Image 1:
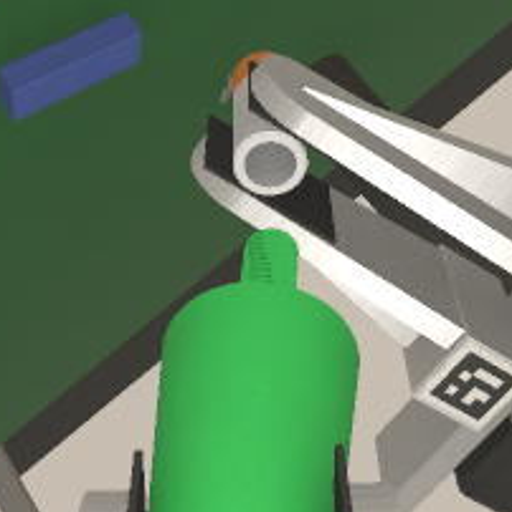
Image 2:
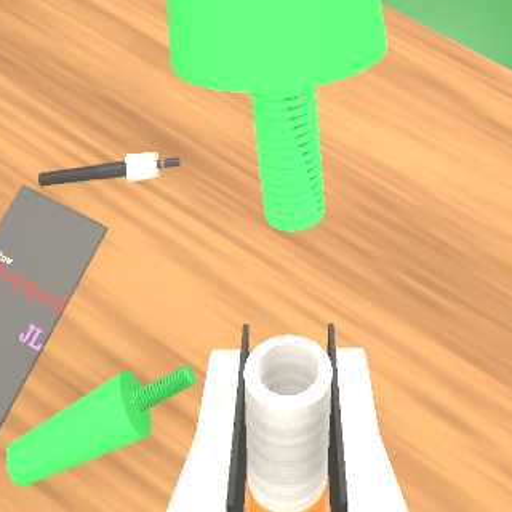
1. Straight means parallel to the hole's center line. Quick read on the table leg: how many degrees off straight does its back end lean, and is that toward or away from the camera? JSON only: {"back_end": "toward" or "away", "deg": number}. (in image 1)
{"back_end": "away", "deg": 2.0}

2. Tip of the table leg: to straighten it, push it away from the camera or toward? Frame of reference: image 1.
Away

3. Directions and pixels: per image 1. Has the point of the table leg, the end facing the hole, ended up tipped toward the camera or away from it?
Toward the camera

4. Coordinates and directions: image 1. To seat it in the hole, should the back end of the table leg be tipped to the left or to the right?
right

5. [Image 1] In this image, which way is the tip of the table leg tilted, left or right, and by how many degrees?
Right, 5.9 degrees

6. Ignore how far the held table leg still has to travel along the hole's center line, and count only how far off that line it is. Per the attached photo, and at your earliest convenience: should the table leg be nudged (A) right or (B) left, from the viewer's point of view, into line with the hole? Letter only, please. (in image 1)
A

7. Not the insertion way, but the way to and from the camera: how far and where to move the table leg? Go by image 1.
1.4 mm farther from the camera

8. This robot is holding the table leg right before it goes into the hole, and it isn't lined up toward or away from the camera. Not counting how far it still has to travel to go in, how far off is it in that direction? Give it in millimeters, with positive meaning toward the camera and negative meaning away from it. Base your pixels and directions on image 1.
+1.4 mm

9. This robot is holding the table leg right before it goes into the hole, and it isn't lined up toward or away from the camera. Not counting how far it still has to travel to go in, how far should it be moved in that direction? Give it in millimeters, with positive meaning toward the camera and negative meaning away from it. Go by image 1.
-1.4 mm
